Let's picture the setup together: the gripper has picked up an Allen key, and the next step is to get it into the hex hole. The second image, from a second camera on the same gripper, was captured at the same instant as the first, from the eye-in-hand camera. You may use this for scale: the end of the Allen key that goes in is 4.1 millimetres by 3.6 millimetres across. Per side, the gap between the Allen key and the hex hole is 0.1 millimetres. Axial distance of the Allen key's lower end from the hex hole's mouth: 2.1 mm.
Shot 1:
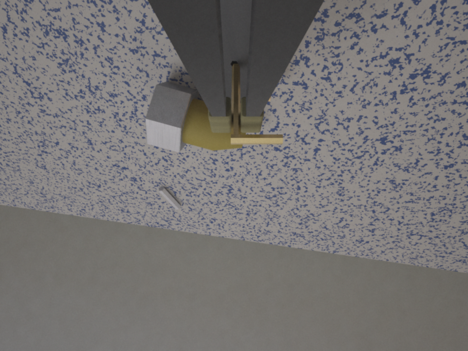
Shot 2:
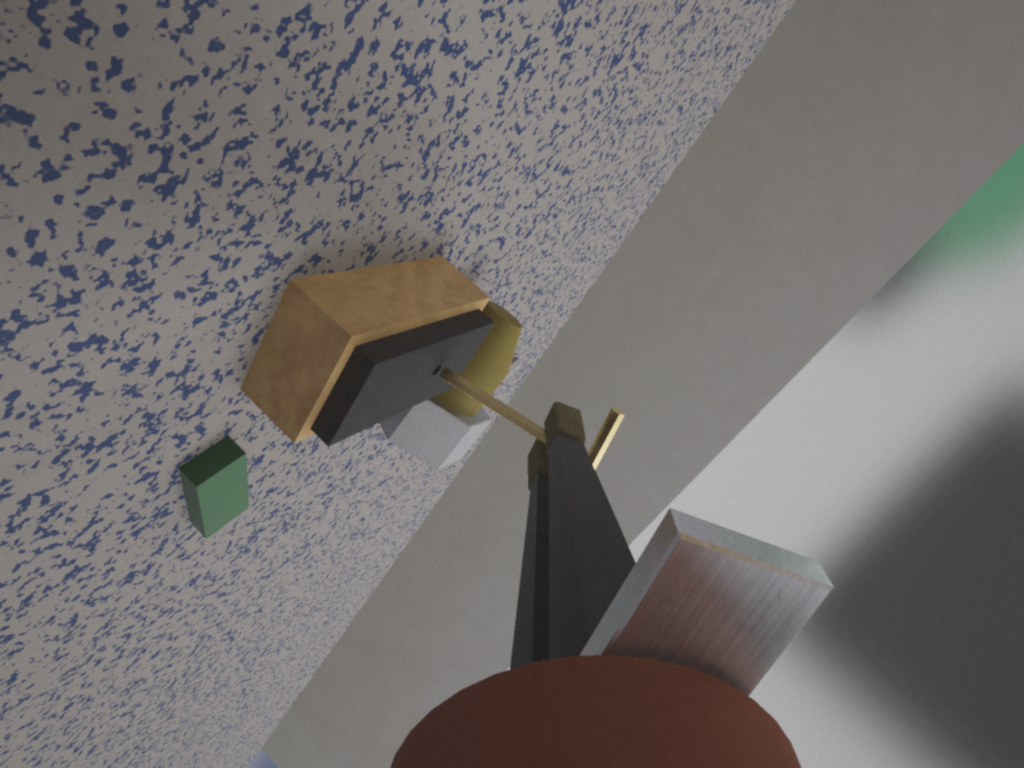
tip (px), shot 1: (235, 66)
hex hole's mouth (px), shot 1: (234, 64)
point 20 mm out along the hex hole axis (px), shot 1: (226, 87)
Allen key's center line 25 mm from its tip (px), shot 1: (235, 96)
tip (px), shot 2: (443, 372)
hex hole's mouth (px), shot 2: (436, 370)
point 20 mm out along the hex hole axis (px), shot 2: (483, 412)
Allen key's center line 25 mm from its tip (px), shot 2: (508, 413)
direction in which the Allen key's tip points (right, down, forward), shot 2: [-0.82, -0.50, 0.28]
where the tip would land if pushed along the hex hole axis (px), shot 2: (438, 367)
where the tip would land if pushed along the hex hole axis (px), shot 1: (236, 64)

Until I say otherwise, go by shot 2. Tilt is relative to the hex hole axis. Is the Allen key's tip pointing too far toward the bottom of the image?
Yes

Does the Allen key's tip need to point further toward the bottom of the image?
No

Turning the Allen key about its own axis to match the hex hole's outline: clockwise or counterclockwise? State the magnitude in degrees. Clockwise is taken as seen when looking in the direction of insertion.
Unclear from this view: probably between 21° clockwise and 13° counterclockwise. I'd look again from closer, or from another side.

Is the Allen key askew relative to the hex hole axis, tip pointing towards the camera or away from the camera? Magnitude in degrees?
6° away

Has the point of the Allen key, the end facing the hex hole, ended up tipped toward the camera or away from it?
Away from it

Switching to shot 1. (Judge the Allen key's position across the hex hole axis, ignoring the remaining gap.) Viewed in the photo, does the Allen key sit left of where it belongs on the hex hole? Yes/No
No
